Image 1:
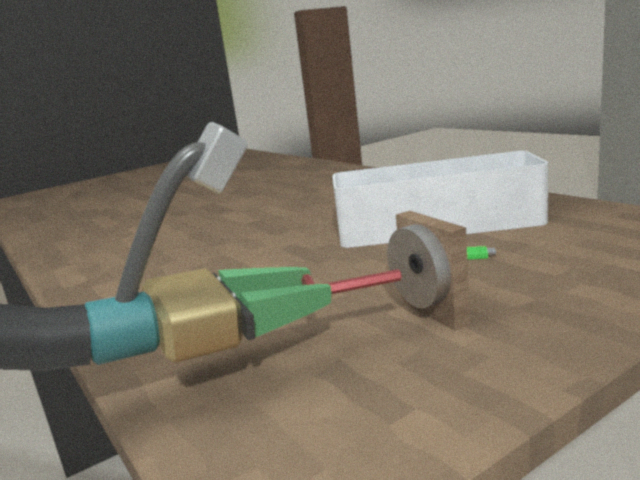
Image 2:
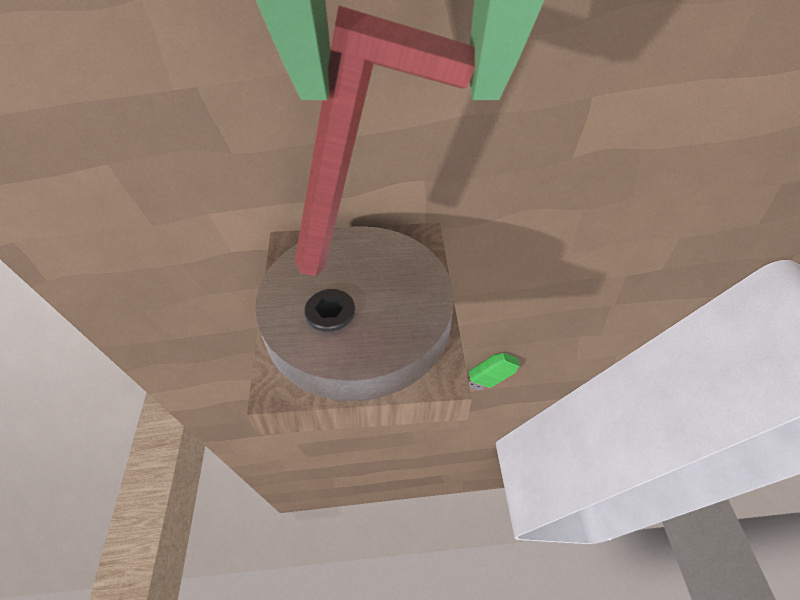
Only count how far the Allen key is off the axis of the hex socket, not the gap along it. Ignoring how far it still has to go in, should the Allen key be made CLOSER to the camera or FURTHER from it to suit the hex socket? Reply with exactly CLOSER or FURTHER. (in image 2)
CLOSER
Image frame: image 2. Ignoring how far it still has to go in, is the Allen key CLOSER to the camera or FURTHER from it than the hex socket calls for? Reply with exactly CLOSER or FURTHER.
FURTHER
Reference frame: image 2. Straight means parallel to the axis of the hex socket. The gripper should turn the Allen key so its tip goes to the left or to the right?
So the tip goes to the right.
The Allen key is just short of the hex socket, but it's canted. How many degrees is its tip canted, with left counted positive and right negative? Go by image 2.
+16.0°
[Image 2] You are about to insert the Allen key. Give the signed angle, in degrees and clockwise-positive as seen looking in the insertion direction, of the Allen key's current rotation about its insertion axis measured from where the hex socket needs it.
+4.2°
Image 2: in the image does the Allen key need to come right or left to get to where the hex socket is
right
